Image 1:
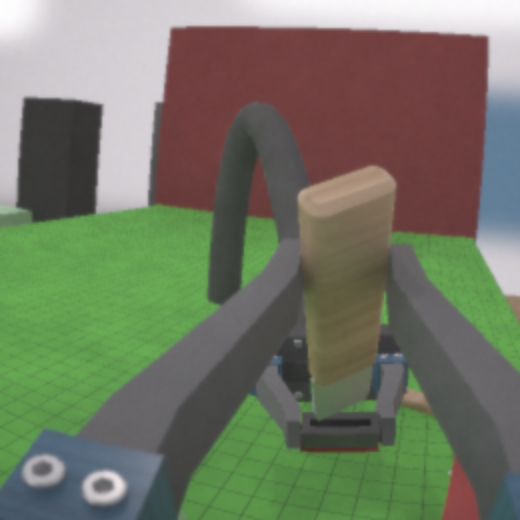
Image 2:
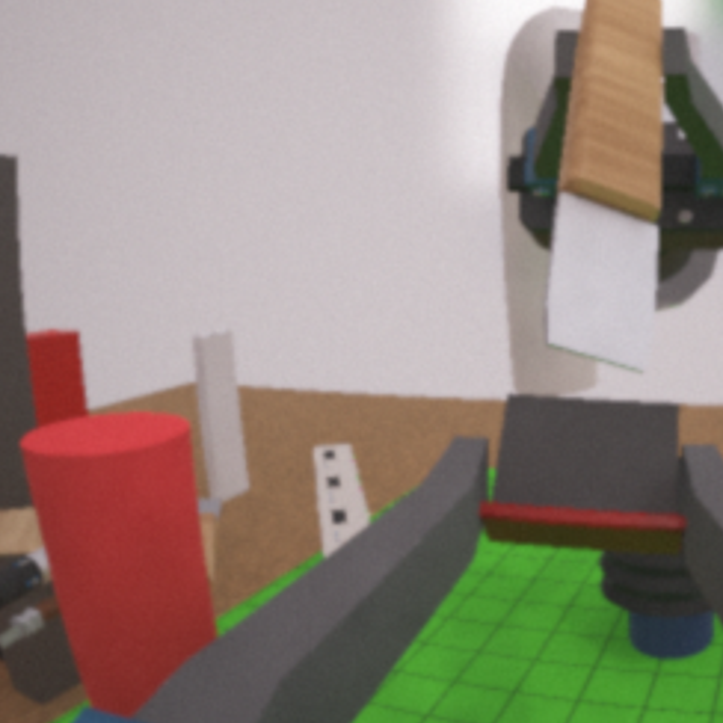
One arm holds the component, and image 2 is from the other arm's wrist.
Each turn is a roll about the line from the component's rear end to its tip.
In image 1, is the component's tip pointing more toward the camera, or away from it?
away
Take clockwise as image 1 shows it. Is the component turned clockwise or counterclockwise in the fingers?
counterclockwise
